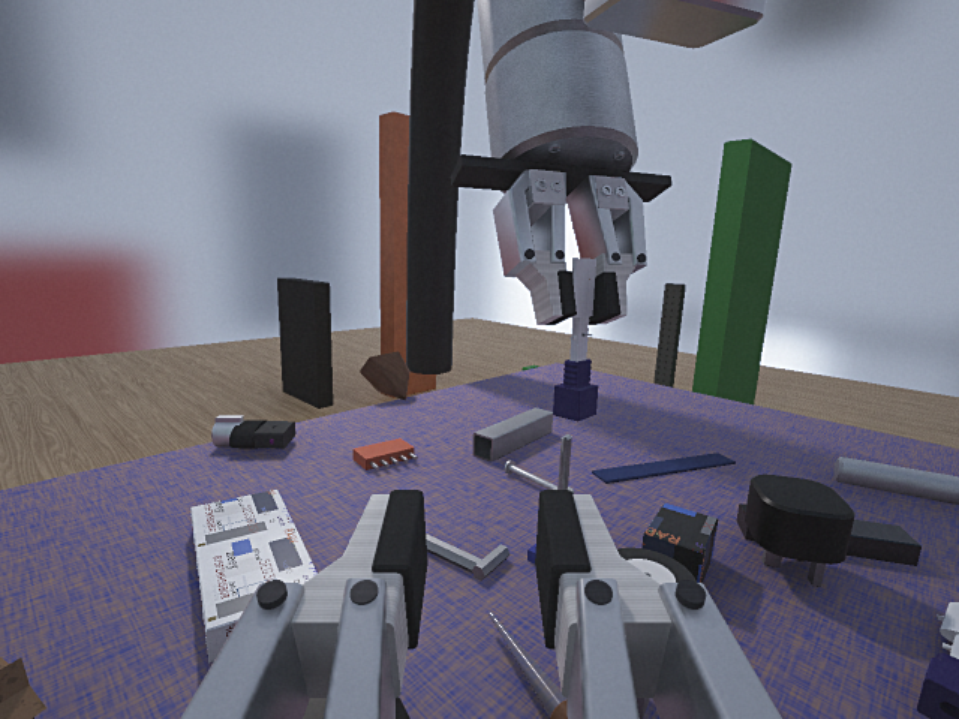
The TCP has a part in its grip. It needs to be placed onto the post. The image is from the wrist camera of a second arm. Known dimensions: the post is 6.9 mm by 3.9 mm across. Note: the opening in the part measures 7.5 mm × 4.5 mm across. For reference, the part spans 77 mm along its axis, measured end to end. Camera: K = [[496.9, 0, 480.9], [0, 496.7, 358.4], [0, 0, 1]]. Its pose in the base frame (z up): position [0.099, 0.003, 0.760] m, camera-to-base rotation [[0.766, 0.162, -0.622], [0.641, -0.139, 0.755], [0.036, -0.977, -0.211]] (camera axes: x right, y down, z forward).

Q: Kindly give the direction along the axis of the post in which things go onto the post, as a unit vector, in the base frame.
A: [0.00, 0.00, -1.00]

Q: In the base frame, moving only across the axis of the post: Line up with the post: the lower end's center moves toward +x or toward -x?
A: -x

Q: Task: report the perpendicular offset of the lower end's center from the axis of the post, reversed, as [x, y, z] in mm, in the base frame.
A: [-3.5, 0.1, 0.0]

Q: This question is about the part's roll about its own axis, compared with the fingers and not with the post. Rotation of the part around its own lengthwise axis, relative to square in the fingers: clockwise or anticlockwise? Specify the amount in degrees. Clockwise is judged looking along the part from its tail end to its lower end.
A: Anticlockwise, 29 degrees

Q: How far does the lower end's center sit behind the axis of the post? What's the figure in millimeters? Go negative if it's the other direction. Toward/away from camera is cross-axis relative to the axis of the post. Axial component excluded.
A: -1.8

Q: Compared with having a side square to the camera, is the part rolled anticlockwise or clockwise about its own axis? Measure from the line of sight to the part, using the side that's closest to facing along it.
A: Clockwise

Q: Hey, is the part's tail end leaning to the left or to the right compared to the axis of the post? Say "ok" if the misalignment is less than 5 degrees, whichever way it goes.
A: ok

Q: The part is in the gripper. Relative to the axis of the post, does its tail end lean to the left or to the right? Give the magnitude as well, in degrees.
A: Left, 1 degree

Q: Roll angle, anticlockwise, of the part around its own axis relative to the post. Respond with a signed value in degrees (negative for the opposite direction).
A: -2

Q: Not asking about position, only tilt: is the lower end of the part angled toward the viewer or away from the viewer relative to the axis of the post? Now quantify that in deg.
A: Toward, 2 degrees

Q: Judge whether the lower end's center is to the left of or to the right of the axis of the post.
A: Right

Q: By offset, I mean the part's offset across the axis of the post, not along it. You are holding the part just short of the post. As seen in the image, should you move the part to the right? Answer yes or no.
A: No

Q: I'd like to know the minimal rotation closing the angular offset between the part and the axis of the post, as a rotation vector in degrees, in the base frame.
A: [2, 2, 0]
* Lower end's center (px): (574, 414)
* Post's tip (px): (566, 435)
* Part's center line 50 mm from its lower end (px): (581, 315)
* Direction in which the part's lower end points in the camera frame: [-0.03, 0.99, 0.17]
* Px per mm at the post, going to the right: 2.0
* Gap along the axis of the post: 12.1 mm
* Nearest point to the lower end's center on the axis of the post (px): (568, 413)
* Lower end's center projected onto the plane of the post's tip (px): (572, 437)
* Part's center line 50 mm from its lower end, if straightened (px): (582, 315)
